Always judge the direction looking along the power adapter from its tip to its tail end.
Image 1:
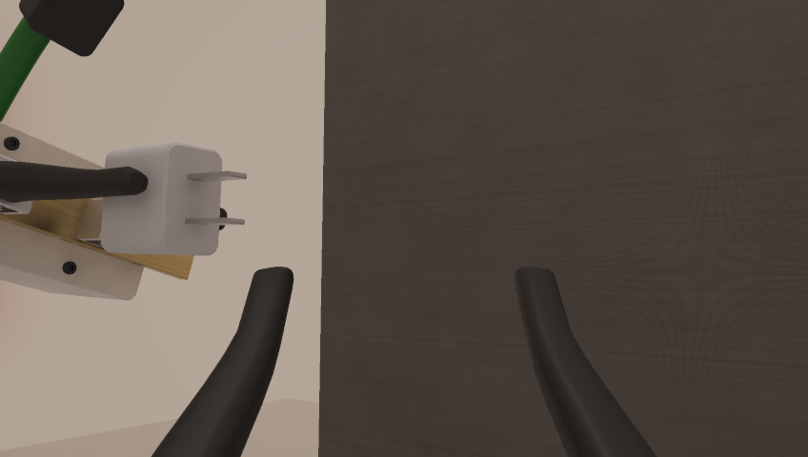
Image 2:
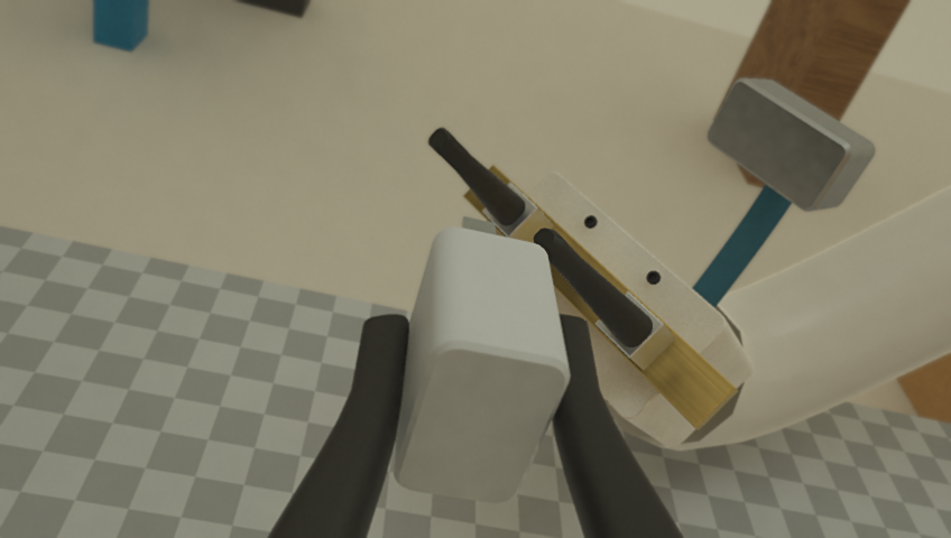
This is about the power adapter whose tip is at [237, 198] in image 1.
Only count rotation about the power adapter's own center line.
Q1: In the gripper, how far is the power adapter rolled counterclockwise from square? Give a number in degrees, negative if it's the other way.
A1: +15
